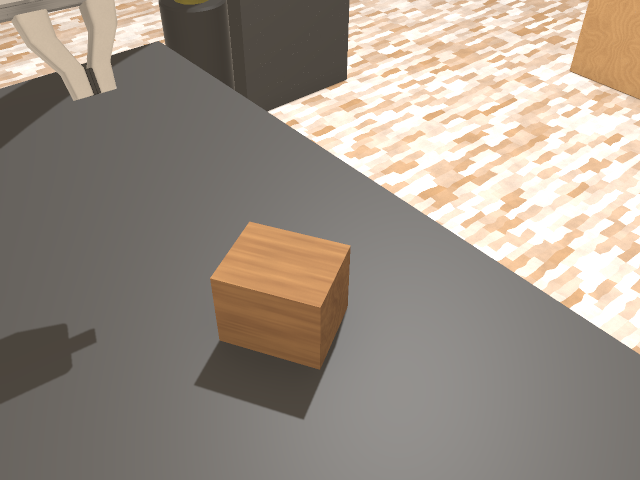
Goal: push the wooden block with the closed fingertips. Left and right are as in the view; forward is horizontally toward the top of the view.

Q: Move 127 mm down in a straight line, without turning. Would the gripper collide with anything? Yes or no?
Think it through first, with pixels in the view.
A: Path of the gripper's tip: (95, 94) to (134, 250)
Height above the table: 146 mm to 19 mm
Nothing is in the way.
Answer: No
